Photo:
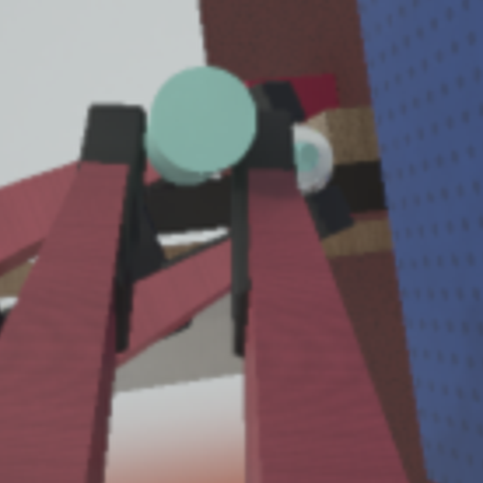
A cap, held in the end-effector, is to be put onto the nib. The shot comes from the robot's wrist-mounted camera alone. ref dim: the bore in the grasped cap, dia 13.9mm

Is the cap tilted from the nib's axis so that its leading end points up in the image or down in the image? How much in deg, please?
0 degrees

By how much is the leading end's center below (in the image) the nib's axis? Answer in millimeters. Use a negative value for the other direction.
-1.5

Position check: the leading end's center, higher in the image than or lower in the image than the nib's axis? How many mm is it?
higher, 1.5 mm

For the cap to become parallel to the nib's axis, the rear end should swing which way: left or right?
left

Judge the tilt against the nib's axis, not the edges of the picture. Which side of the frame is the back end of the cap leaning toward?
Right

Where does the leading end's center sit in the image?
(186, 143)

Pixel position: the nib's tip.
(308, 153)

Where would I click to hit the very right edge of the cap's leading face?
(227, 143)

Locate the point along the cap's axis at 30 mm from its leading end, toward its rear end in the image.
(198, 126)

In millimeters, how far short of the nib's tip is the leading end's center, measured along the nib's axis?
Can't tell exactly from nearly end-on: roughly 1 to 20 mm. A side view would help.

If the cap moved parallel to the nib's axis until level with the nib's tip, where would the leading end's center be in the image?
(186, 145)

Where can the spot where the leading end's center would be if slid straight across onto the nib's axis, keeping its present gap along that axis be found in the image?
(313, 151)
